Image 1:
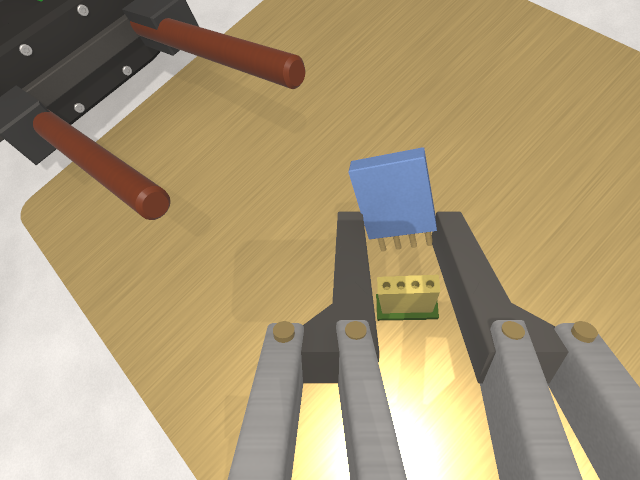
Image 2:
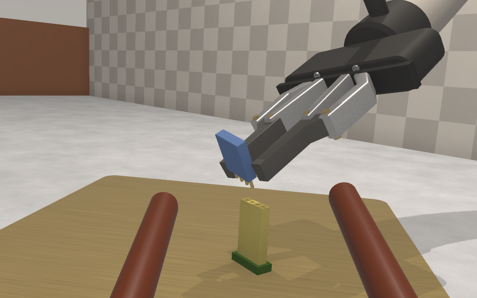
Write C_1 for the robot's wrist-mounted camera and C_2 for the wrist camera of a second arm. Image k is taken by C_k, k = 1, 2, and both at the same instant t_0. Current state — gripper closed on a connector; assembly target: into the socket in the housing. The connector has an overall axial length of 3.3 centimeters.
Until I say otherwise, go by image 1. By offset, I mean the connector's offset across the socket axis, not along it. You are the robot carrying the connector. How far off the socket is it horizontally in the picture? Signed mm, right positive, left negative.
-1 mm
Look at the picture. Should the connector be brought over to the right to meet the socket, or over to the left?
right
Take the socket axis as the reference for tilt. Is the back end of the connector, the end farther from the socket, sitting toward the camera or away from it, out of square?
Away from it
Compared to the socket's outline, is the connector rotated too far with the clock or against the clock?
with
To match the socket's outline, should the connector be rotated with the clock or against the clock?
against
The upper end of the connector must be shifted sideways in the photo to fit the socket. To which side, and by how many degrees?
Right, 12°
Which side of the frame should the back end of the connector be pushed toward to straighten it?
Right
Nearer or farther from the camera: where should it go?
nearer
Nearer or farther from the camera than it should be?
farther
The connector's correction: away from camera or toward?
Toward the camera.
